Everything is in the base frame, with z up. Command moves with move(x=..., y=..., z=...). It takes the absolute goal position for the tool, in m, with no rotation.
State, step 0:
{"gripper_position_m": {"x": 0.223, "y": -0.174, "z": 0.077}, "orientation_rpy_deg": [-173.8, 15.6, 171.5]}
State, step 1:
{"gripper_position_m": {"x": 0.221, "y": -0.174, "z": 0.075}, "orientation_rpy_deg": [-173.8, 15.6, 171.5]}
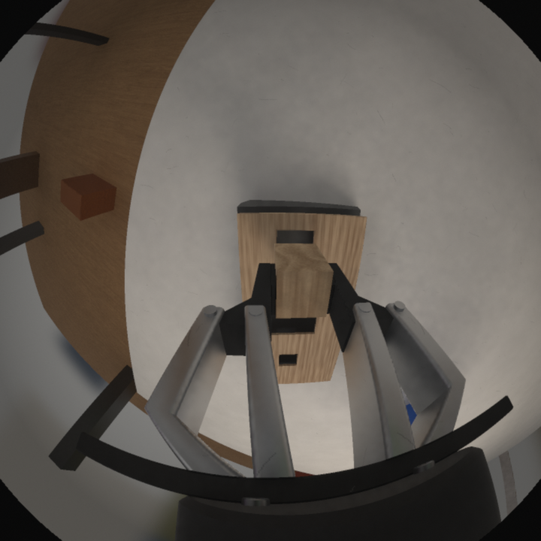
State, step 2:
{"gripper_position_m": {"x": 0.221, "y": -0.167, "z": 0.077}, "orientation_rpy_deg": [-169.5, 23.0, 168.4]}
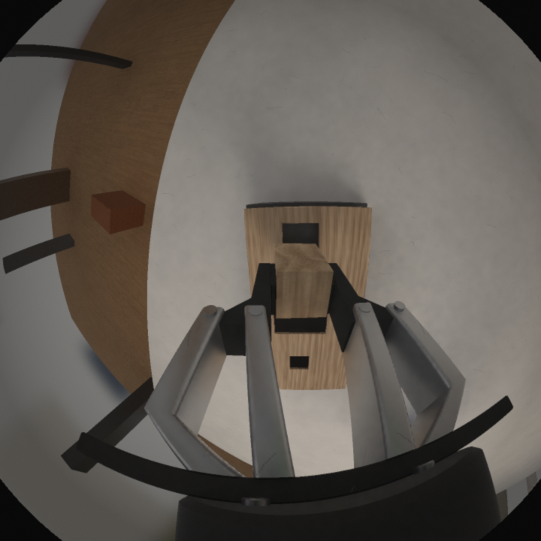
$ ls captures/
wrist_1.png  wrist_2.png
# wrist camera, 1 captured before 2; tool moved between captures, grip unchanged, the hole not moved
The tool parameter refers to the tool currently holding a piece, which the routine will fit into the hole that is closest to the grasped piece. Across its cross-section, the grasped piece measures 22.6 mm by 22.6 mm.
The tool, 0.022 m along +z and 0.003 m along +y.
move(x=0.221, y=-0.164, z=0.099)
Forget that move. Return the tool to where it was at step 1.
move(x=0.221, y=-0.174, z=0.075)
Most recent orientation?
[-169.5, 23.0, 168.4]
